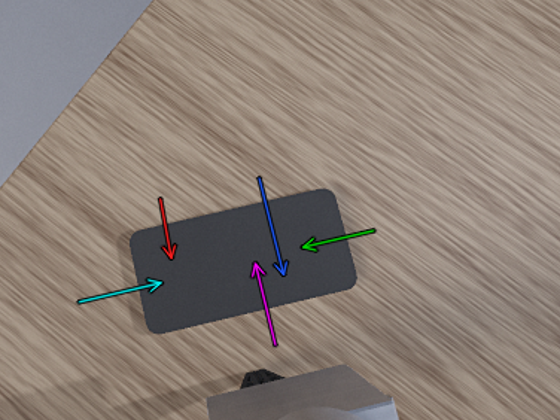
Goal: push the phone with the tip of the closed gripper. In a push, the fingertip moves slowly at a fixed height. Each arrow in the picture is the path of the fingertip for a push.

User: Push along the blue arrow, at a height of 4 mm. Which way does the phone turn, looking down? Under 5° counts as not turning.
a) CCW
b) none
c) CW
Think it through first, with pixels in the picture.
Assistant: The push goes from (259, 178) to (283, 274).
In the picture, it goes mostly down.
The center of mass is at (242, 259).
The push's line passes right of the center of mass.
Pushing down, right of the center of mass, turns it clockwise.
Answer: c
